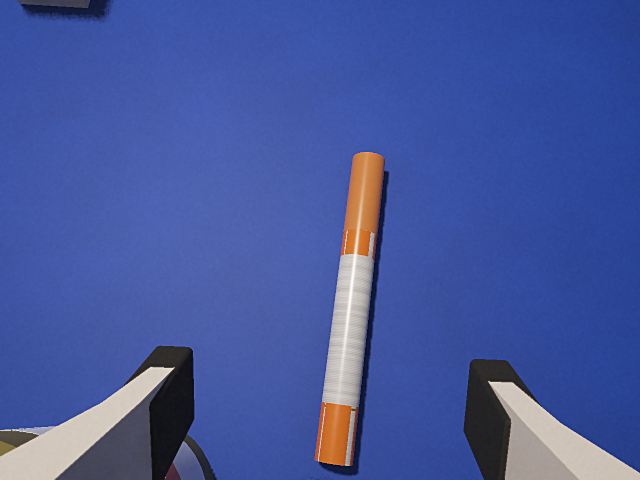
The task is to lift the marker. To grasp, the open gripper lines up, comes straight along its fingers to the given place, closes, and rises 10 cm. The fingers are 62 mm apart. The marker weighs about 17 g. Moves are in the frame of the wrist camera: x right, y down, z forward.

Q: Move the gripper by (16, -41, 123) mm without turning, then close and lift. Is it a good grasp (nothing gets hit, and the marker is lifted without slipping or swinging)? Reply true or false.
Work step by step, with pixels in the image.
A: Open fingertips: (293, 223) and (425, 227)
Their height above the table: 12 mm
Way in: clear.
The fingers overlap it by 10 mm from their tips.
Width at the pads: 15 mm
Once gripped, the pads press on it about 5° from head-on.
Weight: about 17 g
Center of mass: (352, 296)
The pads can hold that.
Answer: true

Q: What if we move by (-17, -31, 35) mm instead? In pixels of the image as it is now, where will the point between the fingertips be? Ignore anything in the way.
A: (270, 252)

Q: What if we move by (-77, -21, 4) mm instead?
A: (2, 295)

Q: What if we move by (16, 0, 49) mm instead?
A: (376, 344)

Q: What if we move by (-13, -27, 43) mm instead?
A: (284, 263)

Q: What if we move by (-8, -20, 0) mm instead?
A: (294, 303)

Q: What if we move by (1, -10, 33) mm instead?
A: (331, 322)
